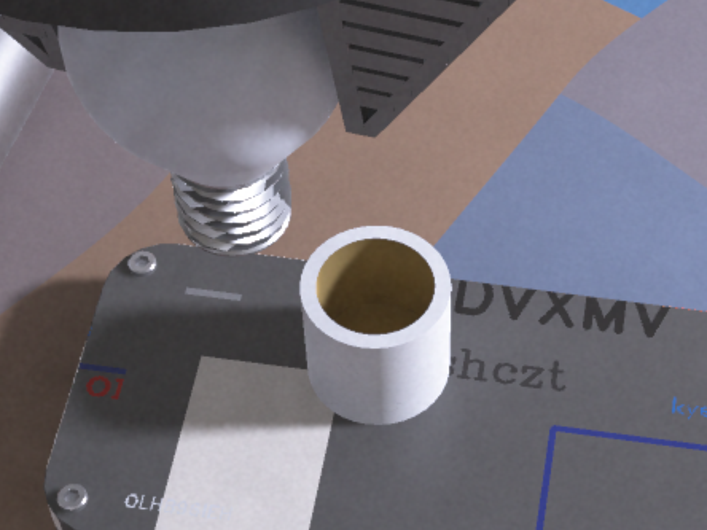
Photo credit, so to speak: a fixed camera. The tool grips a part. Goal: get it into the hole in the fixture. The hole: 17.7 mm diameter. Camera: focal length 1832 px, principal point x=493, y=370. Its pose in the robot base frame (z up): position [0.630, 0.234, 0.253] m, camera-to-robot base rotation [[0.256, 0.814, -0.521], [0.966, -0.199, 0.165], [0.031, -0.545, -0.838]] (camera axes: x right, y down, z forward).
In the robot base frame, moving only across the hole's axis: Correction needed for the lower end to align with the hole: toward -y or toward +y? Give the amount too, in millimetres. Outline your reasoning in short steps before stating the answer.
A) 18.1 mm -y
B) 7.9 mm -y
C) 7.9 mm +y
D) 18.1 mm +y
Move to the right ≈ 19.6 mm, along [0.13, 0.99, 0.00]
Move further from the camera ≈ -10.3 mm, along [-0.99, 0.13, 0.00]
y: 19.6 × 0.99 + -10.3 × 0.13 = 18.1 mm
So: D
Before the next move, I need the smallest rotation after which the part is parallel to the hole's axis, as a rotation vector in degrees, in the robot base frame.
[0, 0, 0]
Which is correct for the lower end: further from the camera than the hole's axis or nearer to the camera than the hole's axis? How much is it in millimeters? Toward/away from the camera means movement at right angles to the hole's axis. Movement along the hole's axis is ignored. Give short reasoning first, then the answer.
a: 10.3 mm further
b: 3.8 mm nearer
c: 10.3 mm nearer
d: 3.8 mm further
Lower end at x=235, y=214, hole at x=375, y=285
Gap along the axis ≈ 6.7 mm
Pushed straight in, it lands at x=239, y=241
Its miss has a component of 55.2 px further from the camera
Scale that way ≈ 5.38 px/mm
Offset = 55.2 / 5.38 = 10.3 mm
So: a
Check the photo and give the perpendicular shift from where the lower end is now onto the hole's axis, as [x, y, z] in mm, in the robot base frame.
[12.7, 18.1, 0.0]
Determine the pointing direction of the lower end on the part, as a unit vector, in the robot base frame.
[0.00, 0.00, -1.00]
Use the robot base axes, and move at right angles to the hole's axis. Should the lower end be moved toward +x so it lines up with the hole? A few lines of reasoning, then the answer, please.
Move to the right ≈ 19.6 mm, along [0.13, 0.99, 0.00]
Move further from the camera ≈ -10.3 mm, along [-0.99, 0.13, 0.00]
x: 19.6 × 0.13 + -10.3 × -0.99 = 12.7 mm
So: yes
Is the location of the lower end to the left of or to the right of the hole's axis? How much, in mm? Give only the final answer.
left, 19.6 mm
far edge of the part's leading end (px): x=233, y=174
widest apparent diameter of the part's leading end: 105 px
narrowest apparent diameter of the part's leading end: 82 px
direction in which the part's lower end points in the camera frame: [-0.03, 0.55, 0.84]
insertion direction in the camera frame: [-0.03, 0.55, 0.84]
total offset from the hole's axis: 22.1 mm
